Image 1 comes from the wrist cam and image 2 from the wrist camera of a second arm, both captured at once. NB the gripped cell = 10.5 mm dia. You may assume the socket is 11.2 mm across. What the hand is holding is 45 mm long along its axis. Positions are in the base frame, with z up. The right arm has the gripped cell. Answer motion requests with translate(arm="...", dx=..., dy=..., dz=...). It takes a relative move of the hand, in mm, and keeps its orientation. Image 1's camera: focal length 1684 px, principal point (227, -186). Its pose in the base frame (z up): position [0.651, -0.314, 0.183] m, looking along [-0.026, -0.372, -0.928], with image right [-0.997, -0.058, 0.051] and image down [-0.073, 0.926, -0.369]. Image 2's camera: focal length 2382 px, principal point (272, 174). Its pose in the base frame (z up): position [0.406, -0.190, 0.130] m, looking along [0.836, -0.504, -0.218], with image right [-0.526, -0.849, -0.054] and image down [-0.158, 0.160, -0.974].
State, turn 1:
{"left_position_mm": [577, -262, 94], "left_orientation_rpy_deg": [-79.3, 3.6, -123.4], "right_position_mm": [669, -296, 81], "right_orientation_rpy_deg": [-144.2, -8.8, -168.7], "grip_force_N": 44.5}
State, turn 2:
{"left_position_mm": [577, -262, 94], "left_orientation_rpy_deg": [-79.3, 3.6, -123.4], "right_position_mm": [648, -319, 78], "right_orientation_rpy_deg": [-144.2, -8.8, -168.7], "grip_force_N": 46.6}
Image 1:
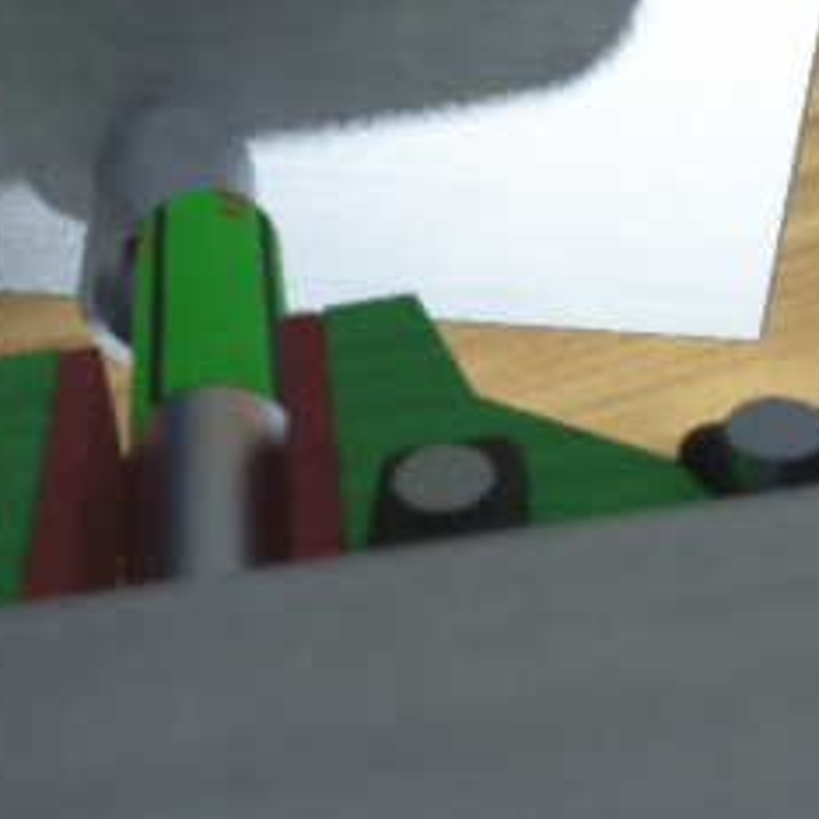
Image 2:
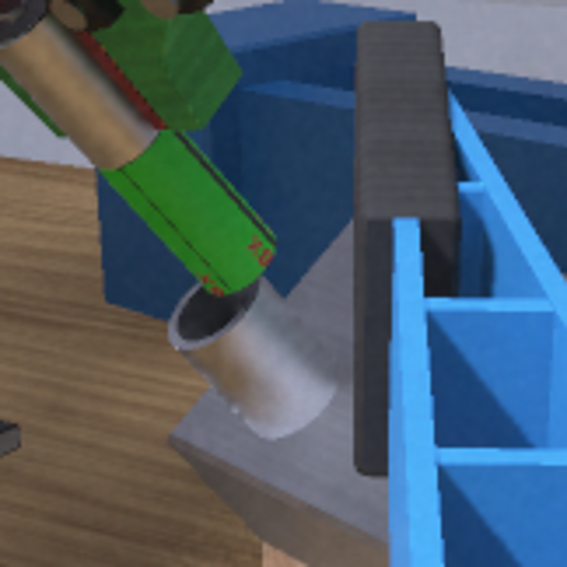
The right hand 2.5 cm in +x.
translate(arm="right", dx=25, dy=0, dz=0)
